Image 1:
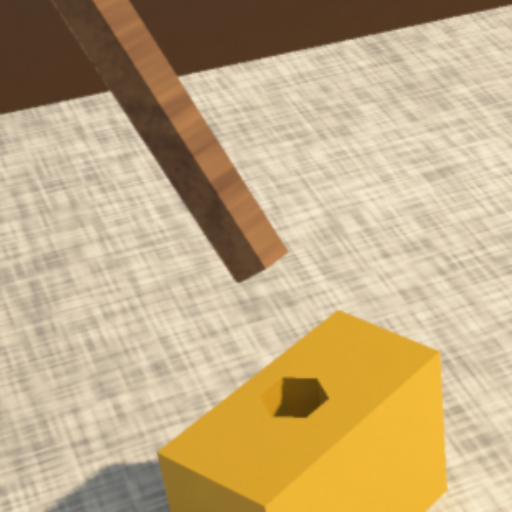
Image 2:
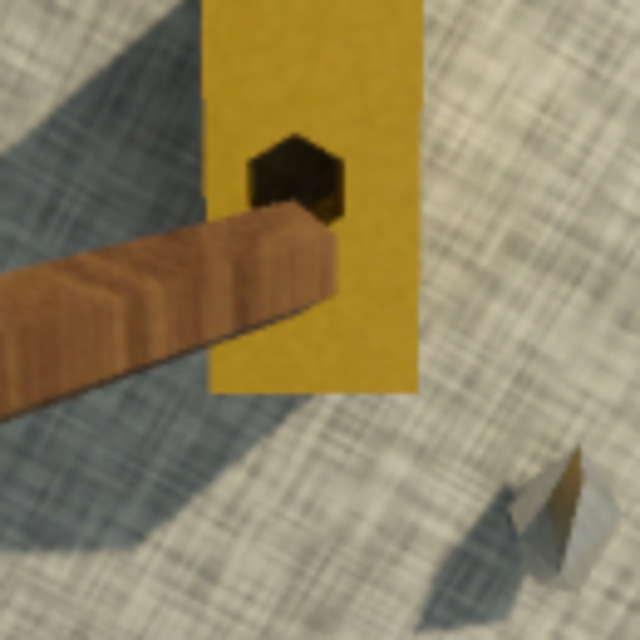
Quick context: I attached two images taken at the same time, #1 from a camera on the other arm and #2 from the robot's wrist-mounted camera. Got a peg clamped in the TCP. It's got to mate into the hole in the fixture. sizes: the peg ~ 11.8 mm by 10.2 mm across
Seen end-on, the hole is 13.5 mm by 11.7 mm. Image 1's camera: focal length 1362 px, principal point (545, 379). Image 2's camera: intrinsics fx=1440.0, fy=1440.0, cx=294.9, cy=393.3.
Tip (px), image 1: (261, 266)
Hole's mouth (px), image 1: (294, 397)
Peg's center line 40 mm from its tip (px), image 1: (129, 62)
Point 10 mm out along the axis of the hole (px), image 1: (288, 356)
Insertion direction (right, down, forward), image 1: [-0.01, 0.77, 0.63]
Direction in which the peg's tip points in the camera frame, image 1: [0.48, 0.82, 0.32]
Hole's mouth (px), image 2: (295, 189)
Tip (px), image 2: (293, 259)
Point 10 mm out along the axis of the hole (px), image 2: (295, 199)
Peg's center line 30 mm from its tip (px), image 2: (91, 322)
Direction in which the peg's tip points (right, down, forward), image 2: [0.56, -0.25, 0.79]
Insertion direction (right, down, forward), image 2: [0.00, -0.26, 0.97]
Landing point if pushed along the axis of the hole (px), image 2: (293, 214)
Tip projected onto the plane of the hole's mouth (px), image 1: (282, 405)

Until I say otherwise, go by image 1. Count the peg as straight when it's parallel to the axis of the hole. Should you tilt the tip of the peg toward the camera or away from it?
away

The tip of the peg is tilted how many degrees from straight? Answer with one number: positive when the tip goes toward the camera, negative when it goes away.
+24.5°

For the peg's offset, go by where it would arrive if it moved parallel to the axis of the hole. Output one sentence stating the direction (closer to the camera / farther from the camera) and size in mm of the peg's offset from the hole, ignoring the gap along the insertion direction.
The peg is 2.0 mm closer to the camera.

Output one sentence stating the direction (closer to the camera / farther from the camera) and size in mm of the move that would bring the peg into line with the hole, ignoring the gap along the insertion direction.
Move it 2.0 mm farther from the camera.

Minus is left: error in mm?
-2.4 mm

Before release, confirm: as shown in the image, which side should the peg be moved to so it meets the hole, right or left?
Right

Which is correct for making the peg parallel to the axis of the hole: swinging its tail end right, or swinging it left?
Right

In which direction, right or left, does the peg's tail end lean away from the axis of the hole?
Left

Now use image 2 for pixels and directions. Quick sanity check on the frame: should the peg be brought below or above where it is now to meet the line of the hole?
Above

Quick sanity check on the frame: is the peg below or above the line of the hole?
Below
